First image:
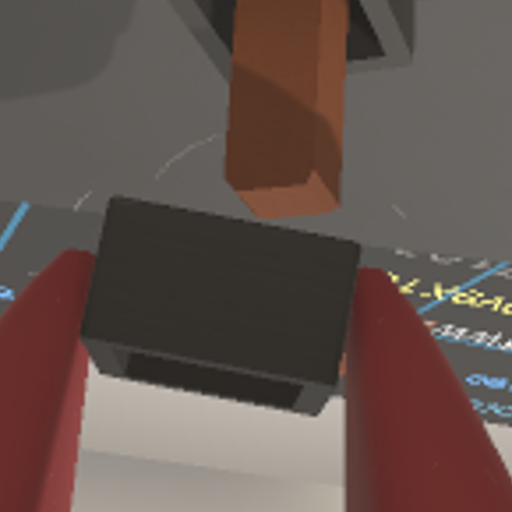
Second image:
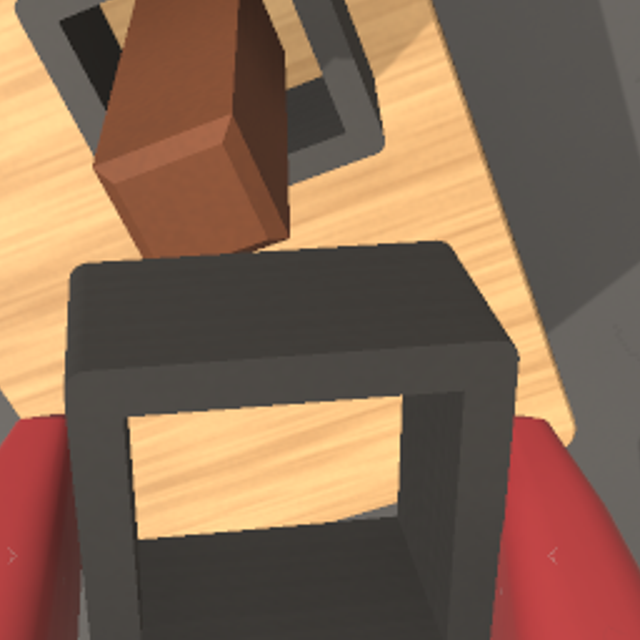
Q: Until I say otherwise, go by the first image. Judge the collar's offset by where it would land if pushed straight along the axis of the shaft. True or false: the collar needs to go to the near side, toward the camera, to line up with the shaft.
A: False
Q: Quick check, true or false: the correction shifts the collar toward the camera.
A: False
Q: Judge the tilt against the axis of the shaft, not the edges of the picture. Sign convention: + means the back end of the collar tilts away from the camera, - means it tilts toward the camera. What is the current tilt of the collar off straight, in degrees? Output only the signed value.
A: +7.4
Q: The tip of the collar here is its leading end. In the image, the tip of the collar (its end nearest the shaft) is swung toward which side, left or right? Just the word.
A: right
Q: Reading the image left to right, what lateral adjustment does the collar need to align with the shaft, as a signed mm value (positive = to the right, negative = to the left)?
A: +5.2 mm
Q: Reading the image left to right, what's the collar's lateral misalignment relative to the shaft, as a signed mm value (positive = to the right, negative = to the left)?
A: -5.2 mm
